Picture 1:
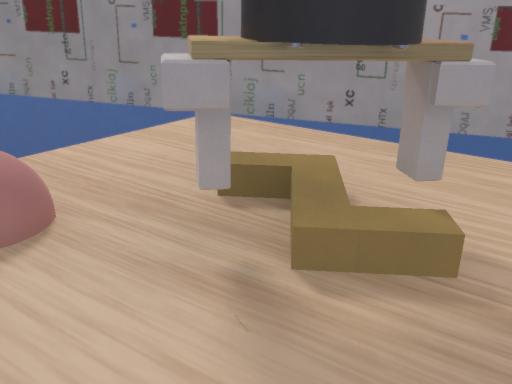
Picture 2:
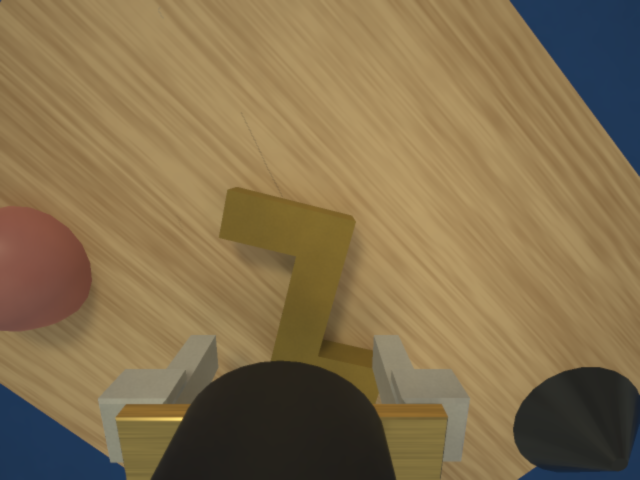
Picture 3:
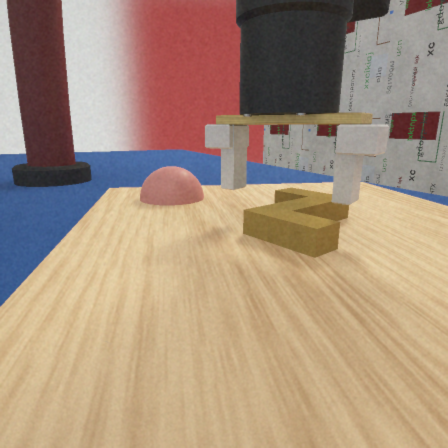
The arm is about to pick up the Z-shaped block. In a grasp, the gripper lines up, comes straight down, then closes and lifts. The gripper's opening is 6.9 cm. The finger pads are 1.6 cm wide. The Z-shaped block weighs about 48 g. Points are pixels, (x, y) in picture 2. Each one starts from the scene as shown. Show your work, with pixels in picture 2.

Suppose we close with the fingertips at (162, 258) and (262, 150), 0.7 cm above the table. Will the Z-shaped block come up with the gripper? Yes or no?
Way in: clear.
The fingers overlap it by 0.9 cm from their tips.
They meet a corner or a slope.
That's too steep for friction to hold.
Answer: No

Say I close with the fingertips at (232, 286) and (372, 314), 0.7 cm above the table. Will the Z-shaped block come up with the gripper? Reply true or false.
Way in: clear.
The fingers overlap it by 0.9 cm from their tips.
Width at the pads: 2.1 cm
Once gripped, the pads press on it head-on.
Weight: about 48 g
Center of mass: (307, 301), 0.1 cm horizontally from the middle of where it's gripped
The pads can hold that.
Answer: true
